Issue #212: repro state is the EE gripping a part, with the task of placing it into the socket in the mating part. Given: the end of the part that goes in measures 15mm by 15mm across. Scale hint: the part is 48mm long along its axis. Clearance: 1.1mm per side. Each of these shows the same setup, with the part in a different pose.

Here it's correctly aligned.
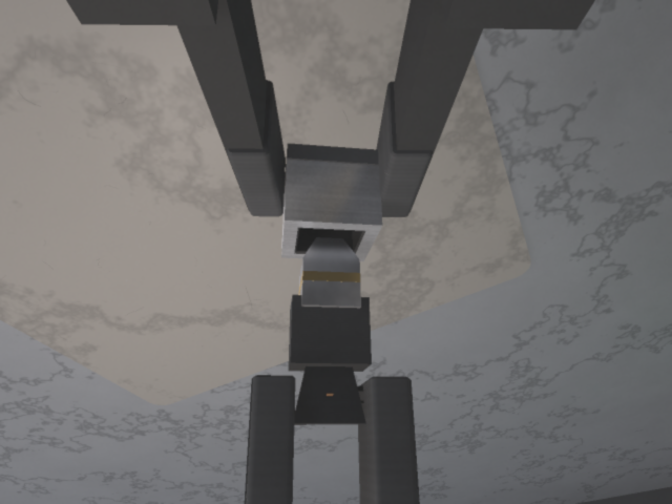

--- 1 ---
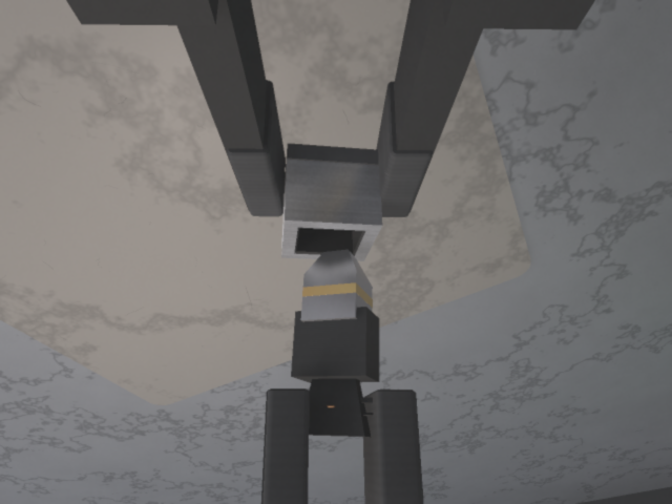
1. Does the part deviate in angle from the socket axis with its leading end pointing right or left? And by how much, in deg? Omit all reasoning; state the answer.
3° right

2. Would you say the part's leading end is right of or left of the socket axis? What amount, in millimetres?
3.4 mm right

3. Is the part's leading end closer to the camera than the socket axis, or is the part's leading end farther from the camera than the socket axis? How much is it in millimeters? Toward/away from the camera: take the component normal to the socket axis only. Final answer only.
2.8 mm farther
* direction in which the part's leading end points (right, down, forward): [0.04, -0.92, 0.38]

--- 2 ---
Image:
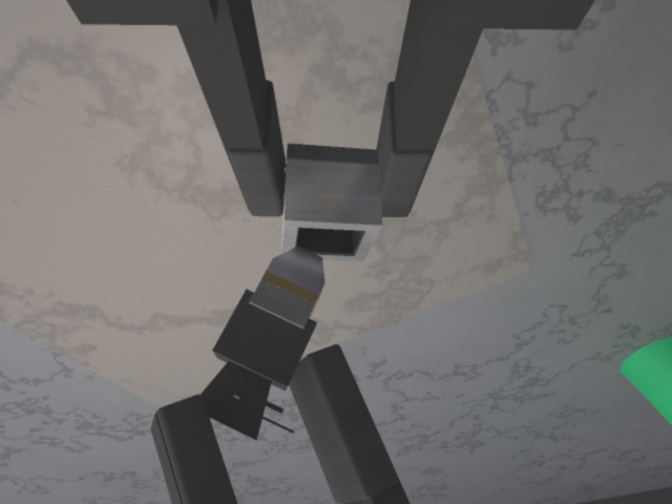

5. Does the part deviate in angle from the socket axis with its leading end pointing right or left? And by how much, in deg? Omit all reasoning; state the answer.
24° right

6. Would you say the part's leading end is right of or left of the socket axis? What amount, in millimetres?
5.3 mm left

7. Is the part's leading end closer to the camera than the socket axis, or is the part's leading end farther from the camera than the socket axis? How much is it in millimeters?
0.5 mm closer
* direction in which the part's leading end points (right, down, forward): [0.40, -0.83, 0.39]
